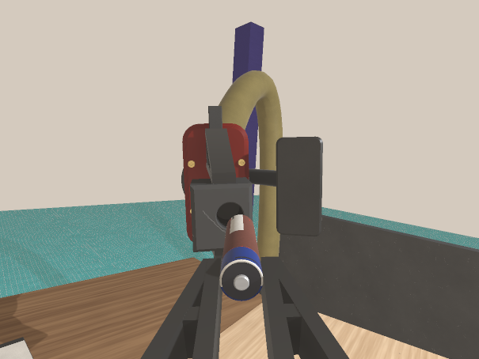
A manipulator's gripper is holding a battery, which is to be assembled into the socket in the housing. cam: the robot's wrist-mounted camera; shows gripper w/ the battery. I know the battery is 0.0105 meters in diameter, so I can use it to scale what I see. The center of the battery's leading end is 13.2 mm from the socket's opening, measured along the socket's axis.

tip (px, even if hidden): [240, 227]
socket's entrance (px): [230, 216]
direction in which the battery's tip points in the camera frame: [-0.02, -0.14, 0.99]
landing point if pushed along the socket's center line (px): [236, 218]

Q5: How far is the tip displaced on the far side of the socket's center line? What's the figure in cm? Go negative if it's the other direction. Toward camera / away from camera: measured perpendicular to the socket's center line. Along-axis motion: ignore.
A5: +0.22

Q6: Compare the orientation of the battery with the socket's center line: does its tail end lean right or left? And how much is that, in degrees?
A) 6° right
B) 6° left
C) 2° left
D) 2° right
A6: B

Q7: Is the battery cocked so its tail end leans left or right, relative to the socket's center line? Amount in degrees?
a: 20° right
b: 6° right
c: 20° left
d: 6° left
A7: d
